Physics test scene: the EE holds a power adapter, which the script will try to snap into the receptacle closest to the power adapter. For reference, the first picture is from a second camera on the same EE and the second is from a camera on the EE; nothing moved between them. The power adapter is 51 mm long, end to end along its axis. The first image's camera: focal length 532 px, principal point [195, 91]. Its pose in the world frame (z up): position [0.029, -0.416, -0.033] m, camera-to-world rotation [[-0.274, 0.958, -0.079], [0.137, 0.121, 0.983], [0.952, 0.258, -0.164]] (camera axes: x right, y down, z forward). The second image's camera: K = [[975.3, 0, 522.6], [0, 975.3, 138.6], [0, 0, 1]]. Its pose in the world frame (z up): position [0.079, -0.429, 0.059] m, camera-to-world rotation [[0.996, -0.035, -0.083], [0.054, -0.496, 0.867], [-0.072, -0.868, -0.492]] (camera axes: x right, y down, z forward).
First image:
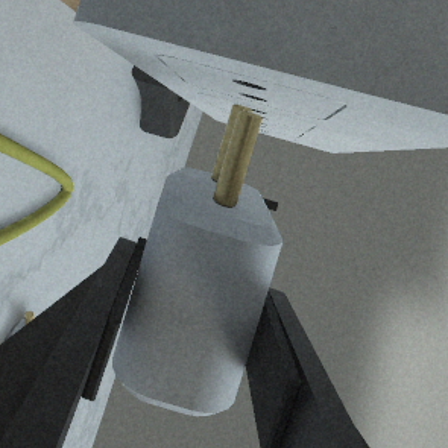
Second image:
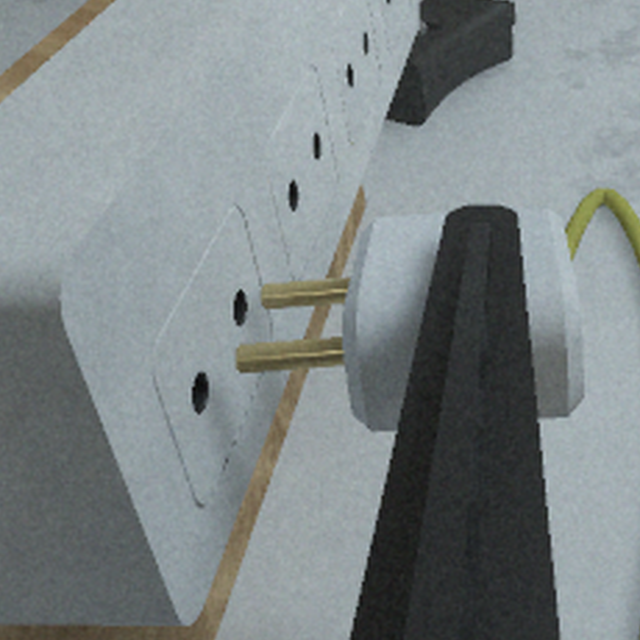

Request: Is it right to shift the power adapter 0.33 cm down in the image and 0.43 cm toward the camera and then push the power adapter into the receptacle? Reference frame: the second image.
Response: No. Swing the power adapter's back end 3 deg down in the image and 6 deg toward the camera, pivoting on its tip. Turn it 9 deg counterclockwise, as seen from its back end. Then make that move, and push it straight in.
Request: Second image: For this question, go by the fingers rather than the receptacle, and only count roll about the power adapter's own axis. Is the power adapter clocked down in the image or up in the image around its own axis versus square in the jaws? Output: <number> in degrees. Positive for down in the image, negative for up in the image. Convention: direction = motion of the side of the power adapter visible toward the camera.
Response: 0
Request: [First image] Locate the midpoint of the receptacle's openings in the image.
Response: [251, 91]
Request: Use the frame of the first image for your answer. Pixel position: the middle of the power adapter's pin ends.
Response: [246, 109]
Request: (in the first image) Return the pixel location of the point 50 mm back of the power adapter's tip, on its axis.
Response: [175, 348]
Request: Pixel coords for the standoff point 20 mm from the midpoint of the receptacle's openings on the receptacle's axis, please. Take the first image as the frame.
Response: [222, 196]
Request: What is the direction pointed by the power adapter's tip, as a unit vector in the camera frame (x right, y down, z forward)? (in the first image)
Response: [0.28, -0.96, -0.04]
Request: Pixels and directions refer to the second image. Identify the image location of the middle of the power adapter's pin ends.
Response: [250, 326]
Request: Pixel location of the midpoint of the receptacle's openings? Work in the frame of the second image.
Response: [221, 348]
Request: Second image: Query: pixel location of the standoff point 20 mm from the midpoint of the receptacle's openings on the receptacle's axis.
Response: [348, 345]
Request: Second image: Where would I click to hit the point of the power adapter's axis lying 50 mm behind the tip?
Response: [564, 302]
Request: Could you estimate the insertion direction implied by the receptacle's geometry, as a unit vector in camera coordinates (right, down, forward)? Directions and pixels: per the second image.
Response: [-1.00, 0.04, 0.08]
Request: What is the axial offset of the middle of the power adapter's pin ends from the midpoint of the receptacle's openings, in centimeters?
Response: 0.29 cm
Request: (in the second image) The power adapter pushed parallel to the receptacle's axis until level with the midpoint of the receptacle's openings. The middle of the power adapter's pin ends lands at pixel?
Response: [233, 326]
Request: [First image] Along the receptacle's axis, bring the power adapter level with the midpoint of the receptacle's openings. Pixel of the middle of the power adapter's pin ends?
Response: [250, 94]
